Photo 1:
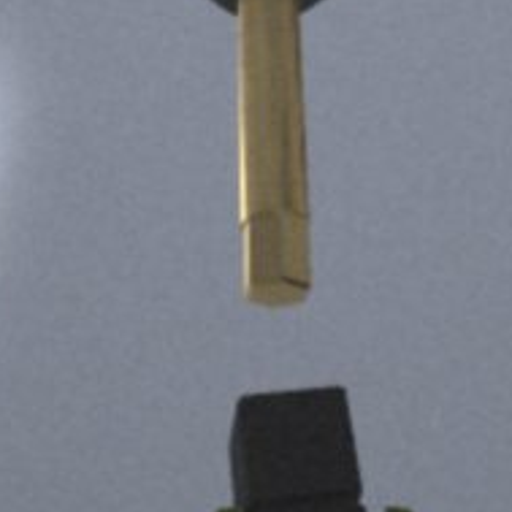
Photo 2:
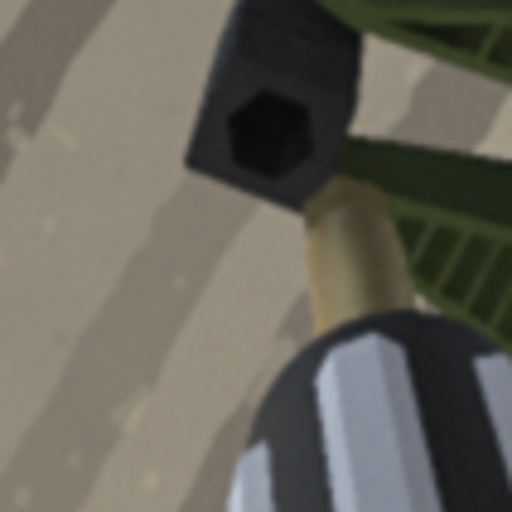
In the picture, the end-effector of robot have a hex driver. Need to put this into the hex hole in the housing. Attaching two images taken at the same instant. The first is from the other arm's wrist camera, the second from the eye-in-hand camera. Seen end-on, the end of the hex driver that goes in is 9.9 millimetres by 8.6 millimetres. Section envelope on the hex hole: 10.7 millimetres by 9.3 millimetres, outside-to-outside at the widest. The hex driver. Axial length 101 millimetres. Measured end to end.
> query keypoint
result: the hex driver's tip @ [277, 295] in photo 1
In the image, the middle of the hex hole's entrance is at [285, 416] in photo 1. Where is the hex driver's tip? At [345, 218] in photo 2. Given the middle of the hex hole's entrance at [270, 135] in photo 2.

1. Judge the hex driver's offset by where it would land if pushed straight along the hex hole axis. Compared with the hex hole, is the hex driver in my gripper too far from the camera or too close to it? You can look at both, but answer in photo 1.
It's too close to the camera.

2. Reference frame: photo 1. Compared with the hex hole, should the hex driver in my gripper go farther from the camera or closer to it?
It should go farther from the camera.

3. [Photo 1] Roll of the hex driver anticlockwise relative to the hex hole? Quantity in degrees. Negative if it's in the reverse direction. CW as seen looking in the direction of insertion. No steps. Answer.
3

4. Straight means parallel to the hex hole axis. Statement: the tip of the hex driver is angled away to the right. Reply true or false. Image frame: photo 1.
false

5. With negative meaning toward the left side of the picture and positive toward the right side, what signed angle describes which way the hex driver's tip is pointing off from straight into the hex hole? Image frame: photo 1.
-6°

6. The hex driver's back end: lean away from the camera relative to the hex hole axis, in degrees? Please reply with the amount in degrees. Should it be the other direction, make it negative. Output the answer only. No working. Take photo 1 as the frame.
-4

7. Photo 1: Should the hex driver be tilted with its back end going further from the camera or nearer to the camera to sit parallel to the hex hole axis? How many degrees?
4° further

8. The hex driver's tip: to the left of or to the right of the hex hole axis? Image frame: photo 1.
right

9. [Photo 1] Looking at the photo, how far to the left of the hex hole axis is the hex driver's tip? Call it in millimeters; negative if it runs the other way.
-1.1
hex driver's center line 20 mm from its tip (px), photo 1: [273, 161]
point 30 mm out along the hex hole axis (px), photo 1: [259, 215]
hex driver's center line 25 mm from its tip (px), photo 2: [366, 316]
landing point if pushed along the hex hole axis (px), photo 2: [350, 173]
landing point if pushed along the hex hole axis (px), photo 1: [289, 381]

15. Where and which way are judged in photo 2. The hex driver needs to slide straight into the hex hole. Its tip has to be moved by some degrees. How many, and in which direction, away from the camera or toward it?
4 degrees, toward the camera.

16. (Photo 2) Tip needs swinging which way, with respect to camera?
Toward the camera.

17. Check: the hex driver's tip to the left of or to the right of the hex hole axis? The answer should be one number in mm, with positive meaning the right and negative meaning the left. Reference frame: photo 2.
9.5

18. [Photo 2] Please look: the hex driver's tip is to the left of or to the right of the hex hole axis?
right
